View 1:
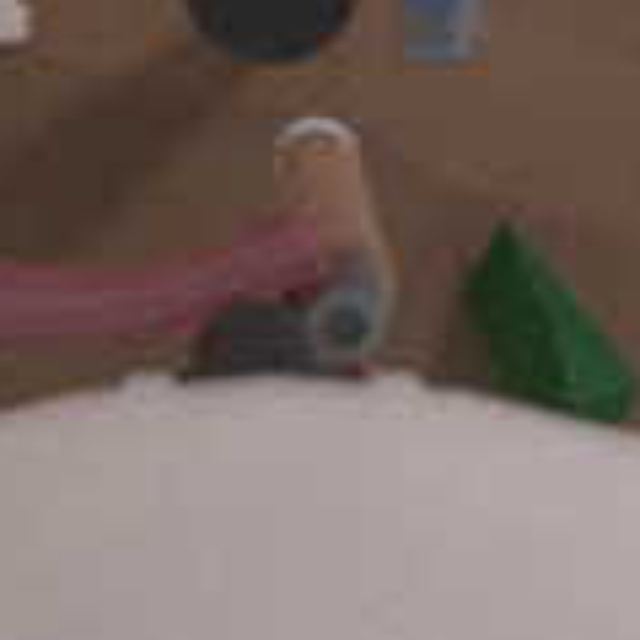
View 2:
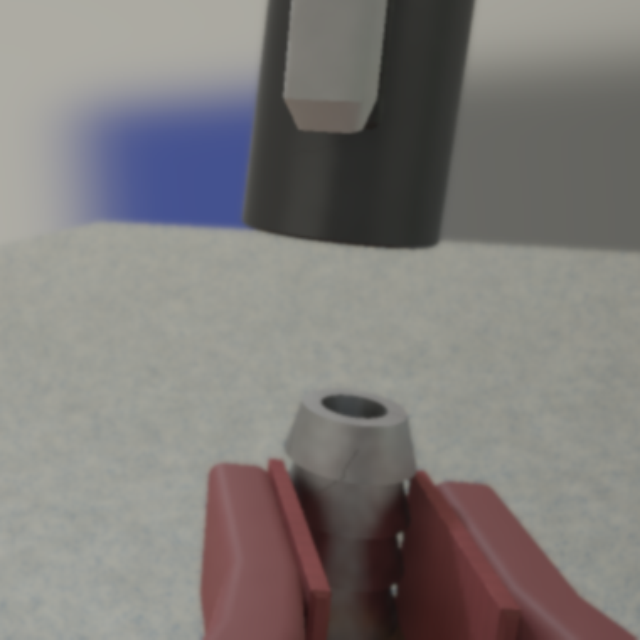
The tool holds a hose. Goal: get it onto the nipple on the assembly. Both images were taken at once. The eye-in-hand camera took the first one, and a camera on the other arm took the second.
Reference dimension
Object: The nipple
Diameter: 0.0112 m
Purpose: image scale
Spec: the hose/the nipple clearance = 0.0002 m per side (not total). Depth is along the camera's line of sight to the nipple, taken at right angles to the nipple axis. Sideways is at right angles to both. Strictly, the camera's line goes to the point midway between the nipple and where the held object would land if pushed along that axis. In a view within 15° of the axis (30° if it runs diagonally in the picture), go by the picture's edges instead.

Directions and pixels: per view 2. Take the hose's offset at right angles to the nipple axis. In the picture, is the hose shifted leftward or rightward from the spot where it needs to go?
It's shifted leftward.

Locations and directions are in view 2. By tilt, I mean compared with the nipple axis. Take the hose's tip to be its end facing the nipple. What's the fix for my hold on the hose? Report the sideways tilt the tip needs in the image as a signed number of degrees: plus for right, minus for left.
2°

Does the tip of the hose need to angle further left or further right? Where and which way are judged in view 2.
Further right

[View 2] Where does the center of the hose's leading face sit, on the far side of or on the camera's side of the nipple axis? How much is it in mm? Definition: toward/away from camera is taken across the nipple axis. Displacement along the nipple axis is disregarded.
Camera's side, 10 mm

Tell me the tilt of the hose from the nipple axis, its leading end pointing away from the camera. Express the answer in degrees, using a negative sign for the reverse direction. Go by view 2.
-5
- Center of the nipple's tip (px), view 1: (343, 326)
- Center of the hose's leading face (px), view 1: (254, 359)
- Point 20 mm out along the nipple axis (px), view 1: (351, 374)
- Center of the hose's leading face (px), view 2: (336, 234)
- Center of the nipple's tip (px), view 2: (353, 406)
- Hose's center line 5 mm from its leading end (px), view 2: (345, 168)
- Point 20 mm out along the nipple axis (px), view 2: (378, 181)
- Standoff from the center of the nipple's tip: 17 mm
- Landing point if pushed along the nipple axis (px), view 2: (315, 445)
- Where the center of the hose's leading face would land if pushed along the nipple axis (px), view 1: (255, 320)
